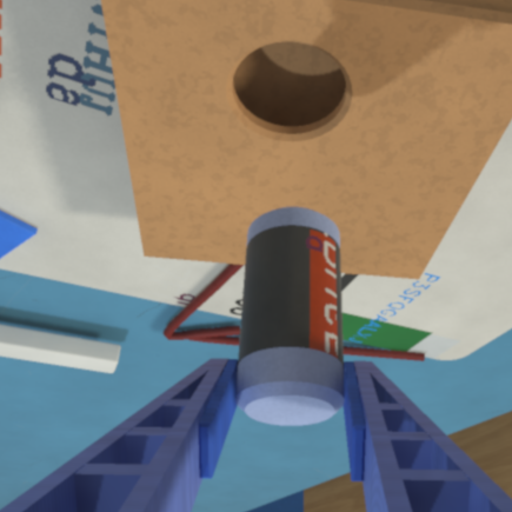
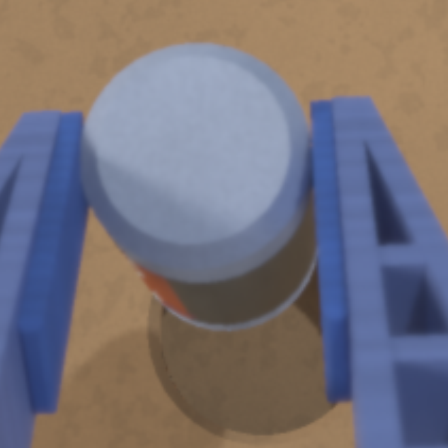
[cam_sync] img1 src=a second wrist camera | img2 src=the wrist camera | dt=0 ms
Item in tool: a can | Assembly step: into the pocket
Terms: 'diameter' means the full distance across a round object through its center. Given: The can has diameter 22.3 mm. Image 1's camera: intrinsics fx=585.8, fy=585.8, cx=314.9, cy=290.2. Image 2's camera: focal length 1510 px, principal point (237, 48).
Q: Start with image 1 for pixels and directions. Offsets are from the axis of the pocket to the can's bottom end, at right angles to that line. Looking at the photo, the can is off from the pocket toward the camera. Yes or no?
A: No
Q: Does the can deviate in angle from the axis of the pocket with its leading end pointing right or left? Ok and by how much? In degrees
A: 0.0°
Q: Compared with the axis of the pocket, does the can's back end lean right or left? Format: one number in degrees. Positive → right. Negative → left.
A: 0.0
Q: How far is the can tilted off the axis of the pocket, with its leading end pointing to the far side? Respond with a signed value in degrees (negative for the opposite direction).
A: 0.0
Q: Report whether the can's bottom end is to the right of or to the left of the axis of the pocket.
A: right
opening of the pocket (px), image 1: (289, 95)
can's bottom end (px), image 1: (293, 230)
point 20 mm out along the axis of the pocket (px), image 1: (287, 149)
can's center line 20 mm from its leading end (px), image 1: (292, 301)
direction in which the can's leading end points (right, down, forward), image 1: [0.00, -0.86, 0.51]
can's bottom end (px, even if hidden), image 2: (228, 241)
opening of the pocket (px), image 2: (262, 325)
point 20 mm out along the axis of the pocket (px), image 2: (255, 305)
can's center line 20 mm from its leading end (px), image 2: (215, 206)
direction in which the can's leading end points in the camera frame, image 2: [0.07, 0.31, 0.95]
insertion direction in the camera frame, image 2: [0.07, 0.31, 0.95]
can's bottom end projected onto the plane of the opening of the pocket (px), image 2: (249, 296)
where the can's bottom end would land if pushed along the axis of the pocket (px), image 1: (296, 108)
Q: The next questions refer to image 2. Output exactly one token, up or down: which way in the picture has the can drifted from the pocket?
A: up
